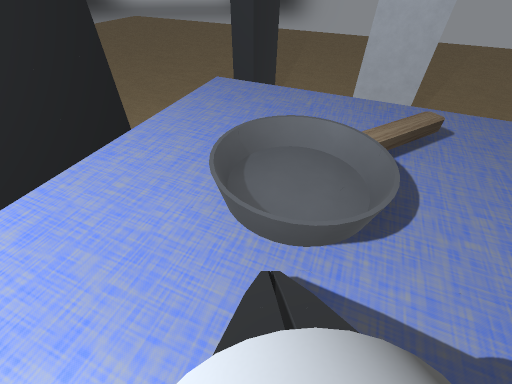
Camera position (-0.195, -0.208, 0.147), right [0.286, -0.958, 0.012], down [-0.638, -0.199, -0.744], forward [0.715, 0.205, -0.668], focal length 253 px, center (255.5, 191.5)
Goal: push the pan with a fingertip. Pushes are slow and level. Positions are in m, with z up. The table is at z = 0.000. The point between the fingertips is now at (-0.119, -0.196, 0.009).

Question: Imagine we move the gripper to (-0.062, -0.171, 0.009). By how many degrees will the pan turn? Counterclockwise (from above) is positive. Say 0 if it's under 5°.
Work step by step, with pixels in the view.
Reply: The push goes from (270, 278) to (257, 204).
In the view, it goes mostly up.
The center of mass is at (306, 174).
The push's line passes left of the center of mass.
Pushing up, left of the center of mass, turns it clockwise.
Answer: -14
